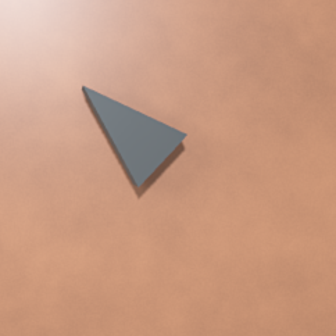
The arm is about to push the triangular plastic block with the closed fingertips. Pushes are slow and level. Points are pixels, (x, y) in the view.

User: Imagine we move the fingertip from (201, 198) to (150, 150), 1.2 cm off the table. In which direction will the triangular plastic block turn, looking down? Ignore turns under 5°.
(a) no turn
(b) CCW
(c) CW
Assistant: a
